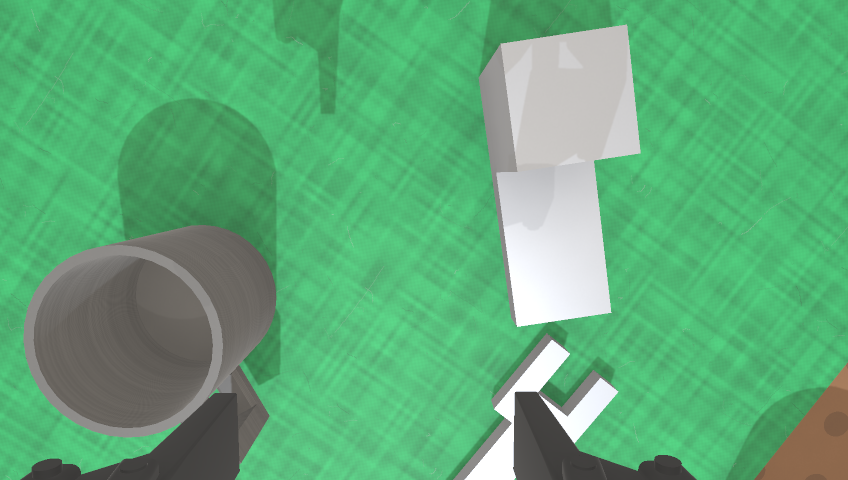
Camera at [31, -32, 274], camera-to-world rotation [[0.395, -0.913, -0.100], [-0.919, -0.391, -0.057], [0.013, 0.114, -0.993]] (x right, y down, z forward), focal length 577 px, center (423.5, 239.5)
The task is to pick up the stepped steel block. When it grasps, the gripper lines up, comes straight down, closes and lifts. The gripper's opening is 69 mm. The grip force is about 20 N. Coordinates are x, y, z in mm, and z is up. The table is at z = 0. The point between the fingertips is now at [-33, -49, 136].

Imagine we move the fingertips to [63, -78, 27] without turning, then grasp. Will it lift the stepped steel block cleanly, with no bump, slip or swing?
Yes

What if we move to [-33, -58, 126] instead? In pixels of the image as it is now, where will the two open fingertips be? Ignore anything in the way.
[281, 428] and [538, 427]

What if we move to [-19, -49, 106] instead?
[286, 347] and [515, 346]

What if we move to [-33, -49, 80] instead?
[287, 360] and [486, 360]

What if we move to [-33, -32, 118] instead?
[202, 382] and [449, 381]

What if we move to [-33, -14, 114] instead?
[148, 353] and [391, 352]
